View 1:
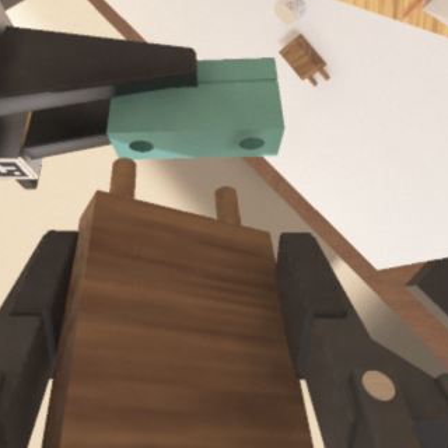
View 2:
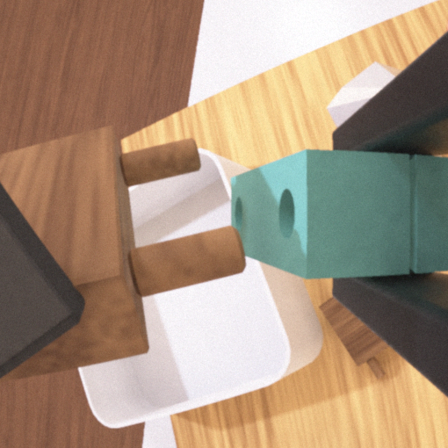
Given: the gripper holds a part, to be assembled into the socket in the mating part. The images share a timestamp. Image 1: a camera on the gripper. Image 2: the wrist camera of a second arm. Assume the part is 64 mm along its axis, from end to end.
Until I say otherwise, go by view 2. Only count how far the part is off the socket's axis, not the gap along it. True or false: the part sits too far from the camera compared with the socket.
False
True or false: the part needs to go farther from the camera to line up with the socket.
True
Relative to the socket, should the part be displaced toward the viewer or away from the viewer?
Away from the viewer
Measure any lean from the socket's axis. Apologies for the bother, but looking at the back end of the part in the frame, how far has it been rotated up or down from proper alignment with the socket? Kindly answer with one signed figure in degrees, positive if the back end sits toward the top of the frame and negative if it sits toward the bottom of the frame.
-13°
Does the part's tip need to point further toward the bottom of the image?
Yes
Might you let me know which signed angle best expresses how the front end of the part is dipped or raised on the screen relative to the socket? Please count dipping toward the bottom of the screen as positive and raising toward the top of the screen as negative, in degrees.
-13°
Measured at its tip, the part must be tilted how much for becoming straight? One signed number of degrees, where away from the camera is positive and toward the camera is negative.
+3°
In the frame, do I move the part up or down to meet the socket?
down
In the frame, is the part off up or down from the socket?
up
